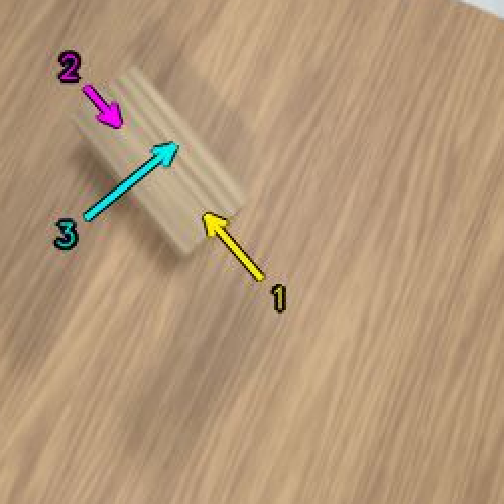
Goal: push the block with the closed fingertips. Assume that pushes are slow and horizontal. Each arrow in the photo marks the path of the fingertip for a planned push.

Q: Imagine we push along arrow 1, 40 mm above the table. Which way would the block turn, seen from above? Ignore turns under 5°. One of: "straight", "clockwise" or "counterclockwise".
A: straight
